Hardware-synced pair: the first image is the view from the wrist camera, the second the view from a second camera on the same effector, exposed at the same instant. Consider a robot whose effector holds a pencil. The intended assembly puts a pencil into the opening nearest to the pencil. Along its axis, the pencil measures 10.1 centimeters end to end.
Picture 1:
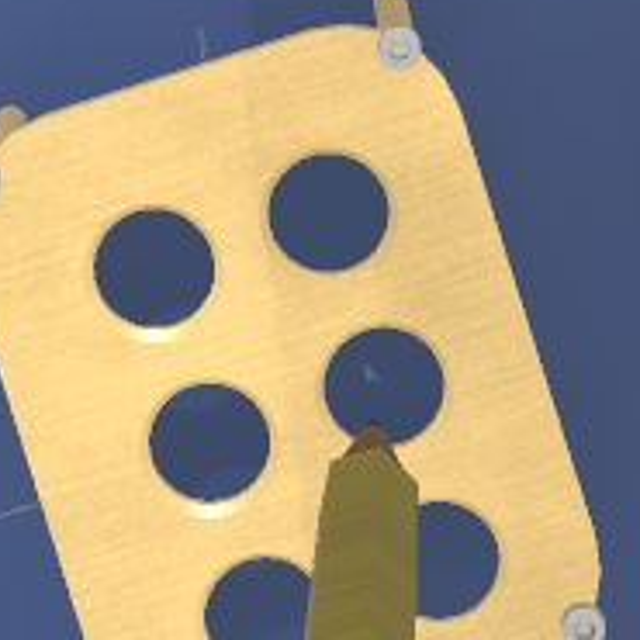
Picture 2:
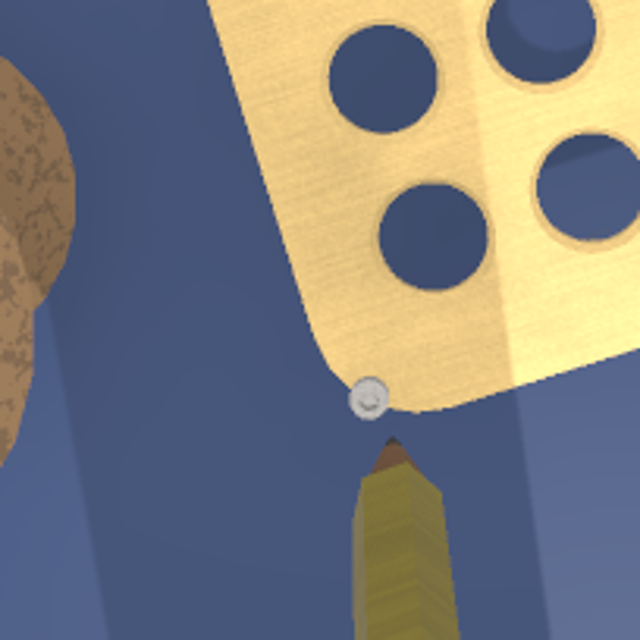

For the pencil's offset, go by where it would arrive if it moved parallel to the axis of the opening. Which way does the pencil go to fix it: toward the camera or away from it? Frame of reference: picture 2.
Toward the camera, 1 mm.
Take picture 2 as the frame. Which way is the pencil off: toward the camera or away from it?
Away from the camera, 1 mm.
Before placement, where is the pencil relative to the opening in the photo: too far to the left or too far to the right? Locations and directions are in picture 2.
It's too far to the left.
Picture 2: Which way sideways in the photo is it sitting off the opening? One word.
left
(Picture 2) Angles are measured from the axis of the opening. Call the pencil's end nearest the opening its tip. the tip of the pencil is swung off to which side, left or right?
left
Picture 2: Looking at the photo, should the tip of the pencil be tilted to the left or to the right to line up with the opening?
To the right.
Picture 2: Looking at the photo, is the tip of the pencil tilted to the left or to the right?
To the left.
